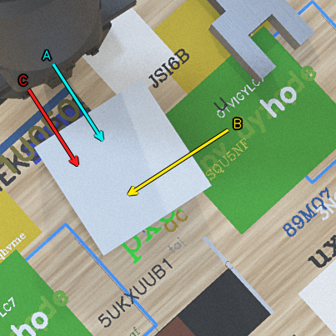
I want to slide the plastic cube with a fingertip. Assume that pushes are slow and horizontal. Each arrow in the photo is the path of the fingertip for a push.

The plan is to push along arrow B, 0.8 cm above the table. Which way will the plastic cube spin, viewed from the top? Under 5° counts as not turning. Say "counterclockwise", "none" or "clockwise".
clockwise
